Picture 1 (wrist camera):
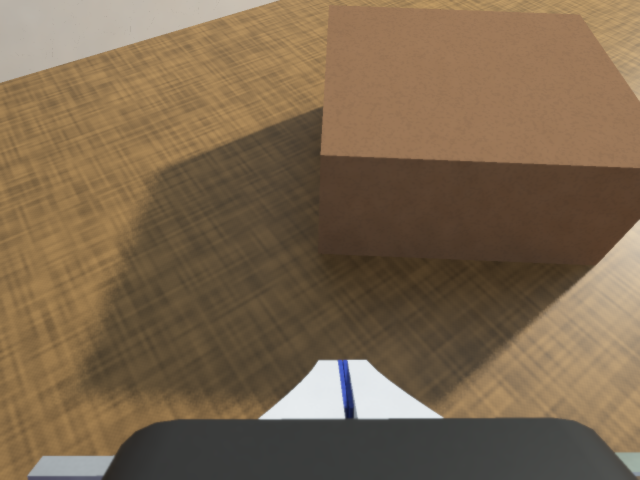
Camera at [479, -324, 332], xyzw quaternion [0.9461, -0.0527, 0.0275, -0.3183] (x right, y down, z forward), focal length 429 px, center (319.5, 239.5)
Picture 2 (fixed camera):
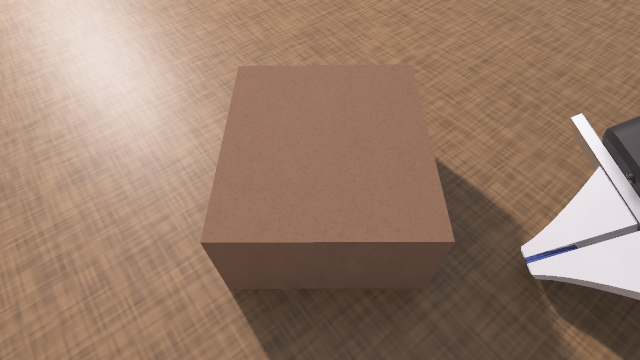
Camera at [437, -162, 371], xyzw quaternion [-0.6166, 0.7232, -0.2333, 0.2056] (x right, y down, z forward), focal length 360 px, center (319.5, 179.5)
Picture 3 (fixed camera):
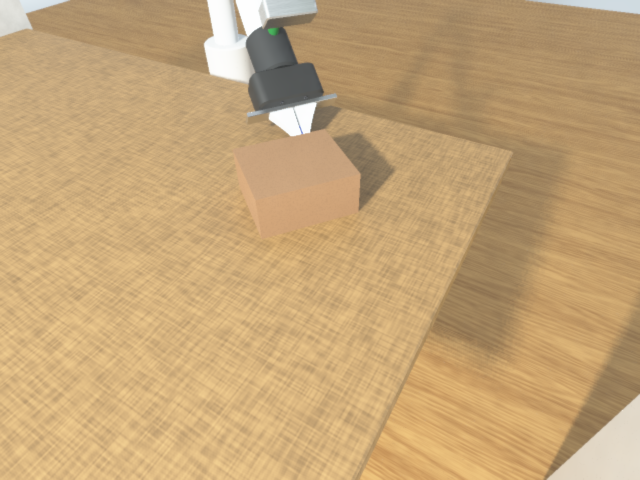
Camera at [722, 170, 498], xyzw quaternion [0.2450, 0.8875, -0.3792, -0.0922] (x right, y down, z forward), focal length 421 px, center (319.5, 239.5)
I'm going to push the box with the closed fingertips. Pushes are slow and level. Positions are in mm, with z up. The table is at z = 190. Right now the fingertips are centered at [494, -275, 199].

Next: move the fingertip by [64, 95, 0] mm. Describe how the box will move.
It slides along with almost no turn.

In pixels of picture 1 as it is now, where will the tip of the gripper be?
[449, 155]

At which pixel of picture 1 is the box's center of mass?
[455, 128]

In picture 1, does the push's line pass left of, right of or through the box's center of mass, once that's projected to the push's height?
Through it
